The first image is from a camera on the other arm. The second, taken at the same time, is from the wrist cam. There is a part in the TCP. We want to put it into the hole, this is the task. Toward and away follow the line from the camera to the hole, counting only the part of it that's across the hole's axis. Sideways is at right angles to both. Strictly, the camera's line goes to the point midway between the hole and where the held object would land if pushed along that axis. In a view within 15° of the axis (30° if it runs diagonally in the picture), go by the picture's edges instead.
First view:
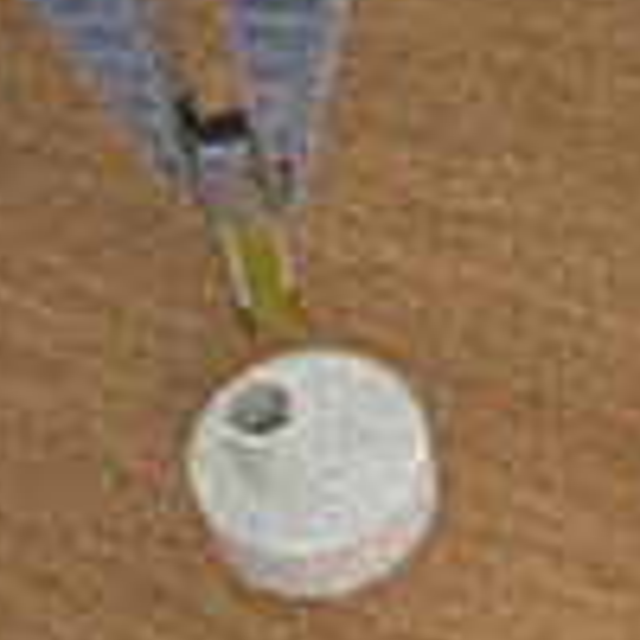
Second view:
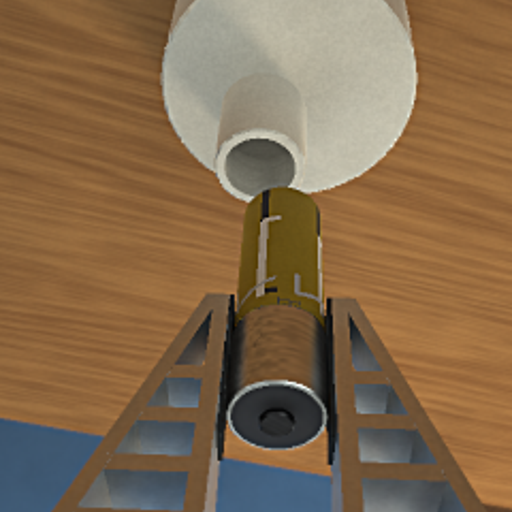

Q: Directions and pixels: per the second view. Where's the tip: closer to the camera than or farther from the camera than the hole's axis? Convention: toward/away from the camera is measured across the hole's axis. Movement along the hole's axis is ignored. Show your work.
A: The second view: tip at [282, 219], hole at [259, 168]
The first view: tip at [266, 317], hole at [259, 408]
Let g be the gap along the axis, d the offset away from the second view's camera, and s the offset to the right in the second view
s ≈ 5.0 mm
In the second view it looks 8.9 mm out along the axis: 0.6 g + 0.8 d - 0.02 s = 8.9
In the first view it looks 17.5 mm out along the axis: 0.62 g - 0.67 d - 0.41 s = 17.5
Solving: g = 24.1 mm, d = -6.8 mm
So: Closer
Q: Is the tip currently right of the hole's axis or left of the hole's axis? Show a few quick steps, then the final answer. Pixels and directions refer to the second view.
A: Tip at [282, 219], hole at [259, 168]
Gap along the axis ≈ 24.1 mm
Pushed straight in, it lands at [285, 142]
Its miss has a component of 23.7 px right
Scale that way ≈ 4.79 px/mm
Offset = 23.7 / 4.79 = 4.9 mm
So: Right
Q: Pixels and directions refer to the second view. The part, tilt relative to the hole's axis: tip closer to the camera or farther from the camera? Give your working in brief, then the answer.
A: If it were straight, the part would be seen about 41° from end-on
It's seen about 33° from end-on
Its rear end leans 41 - 33 = 8° closer to the camera, so its tip points farther from the camera
So: Farther
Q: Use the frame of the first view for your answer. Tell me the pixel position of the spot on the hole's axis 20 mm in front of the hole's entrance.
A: [239, 353]
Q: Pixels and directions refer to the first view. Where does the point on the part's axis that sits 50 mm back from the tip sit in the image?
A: [225, 126]
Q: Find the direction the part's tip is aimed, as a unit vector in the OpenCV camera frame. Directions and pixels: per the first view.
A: [0.03, 0.64, 0.77]
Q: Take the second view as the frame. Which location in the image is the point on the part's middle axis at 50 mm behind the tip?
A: [276, 418]
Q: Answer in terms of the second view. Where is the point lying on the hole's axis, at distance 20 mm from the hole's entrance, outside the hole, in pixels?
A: [255, 231]
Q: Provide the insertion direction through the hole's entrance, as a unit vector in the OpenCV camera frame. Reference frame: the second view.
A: [0.04, -0.78, 0.63]
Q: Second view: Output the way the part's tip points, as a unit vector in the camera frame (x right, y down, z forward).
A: [0.03, -0.69, 0.73]
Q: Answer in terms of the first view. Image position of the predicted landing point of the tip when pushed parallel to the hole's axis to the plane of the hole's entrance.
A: [288, 385]
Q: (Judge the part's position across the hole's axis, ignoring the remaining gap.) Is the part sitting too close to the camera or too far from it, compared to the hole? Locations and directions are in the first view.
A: Too far
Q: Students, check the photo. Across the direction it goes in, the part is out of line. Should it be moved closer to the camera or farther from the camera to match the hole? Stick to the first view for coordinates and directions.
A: Closer
